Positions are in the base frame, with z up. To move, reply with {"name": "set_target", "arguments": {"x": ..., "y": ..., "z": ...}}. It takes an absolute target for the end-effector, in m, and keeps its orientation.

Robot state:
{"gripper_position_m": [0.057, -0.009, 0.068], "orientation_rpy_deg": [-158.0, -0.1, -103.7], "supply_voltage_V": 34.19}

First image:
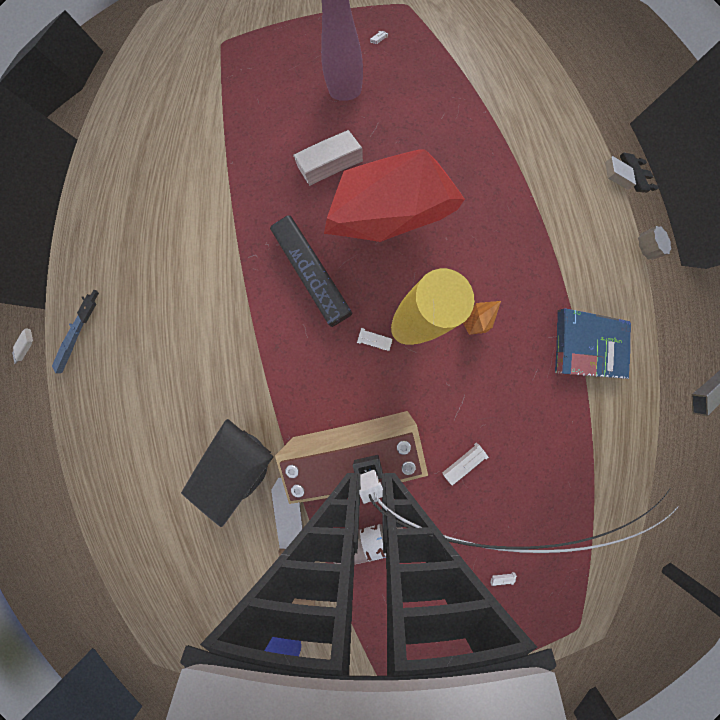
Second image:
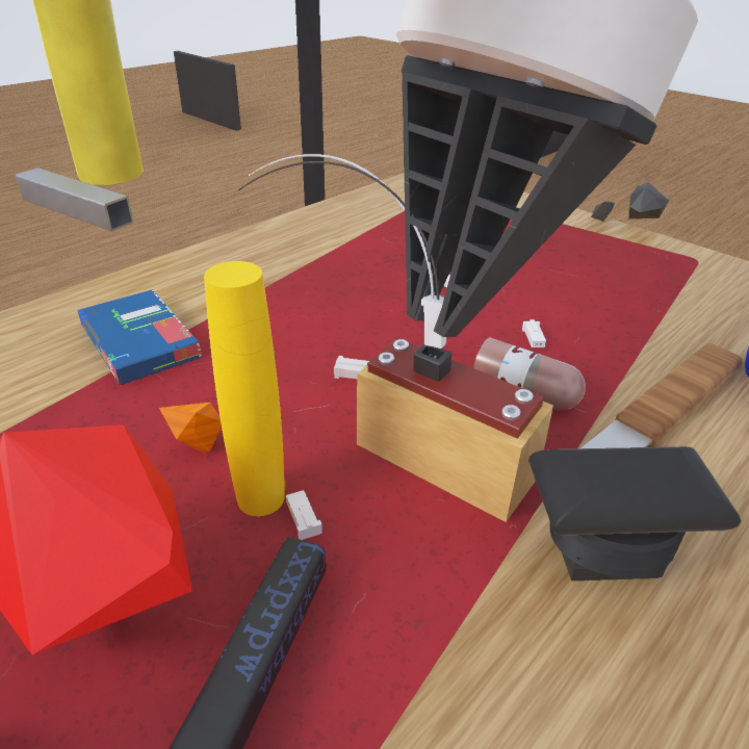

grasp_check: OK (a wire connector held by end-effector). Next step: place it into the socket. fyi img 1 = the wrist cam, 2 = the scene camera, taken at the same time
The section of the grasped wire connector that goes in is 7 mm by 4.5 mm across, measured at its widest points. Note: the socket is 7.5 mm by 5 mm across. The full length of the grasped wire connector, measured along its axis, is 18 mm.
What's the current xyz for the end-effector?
[0.057, -0.009, 0.068]
